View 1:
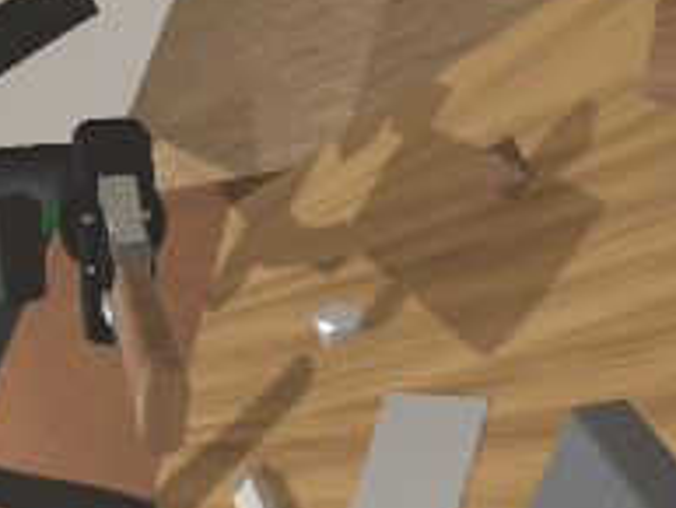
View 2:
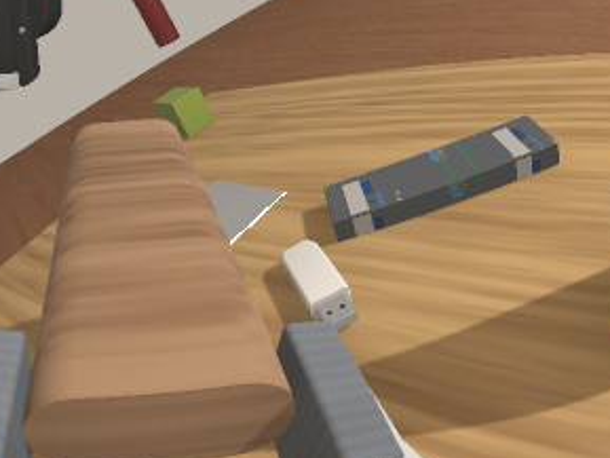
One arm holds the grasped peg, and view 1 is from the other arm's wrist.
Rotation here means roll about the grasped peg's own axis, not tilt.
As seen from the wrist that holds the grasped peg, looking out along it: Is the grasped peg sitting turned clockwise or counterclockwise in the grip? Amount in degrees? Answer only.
5 deg counterclockwise

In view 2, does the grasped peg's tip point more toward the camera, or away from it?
Away
